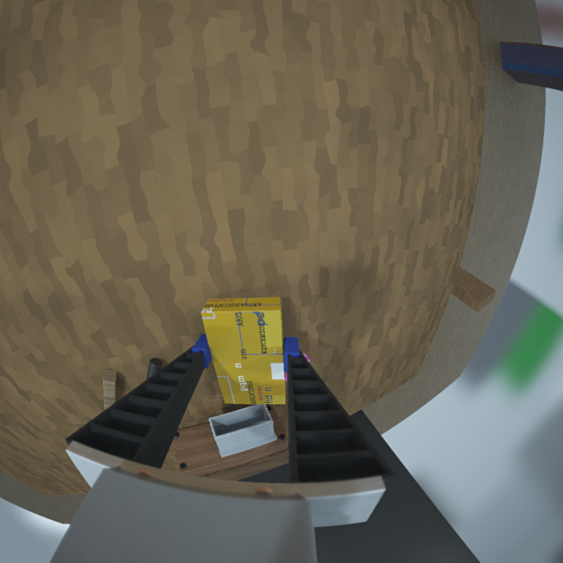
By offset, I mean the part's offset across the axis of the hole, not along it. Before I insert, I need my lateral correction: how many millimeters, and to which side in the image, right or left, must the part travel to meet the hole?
16 mm, left

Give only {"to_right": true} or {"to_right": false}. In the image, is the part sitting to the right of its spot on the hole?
{"to_right": true}

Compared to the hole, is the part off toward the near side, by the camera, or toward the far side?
Toward the far side, 3 mm.

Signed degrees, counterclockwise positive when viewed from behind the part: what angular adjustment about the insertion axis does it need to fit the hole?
+23.9

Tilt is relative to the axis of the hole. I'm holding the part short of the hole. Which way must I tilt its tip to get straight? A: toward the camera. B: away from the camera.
B
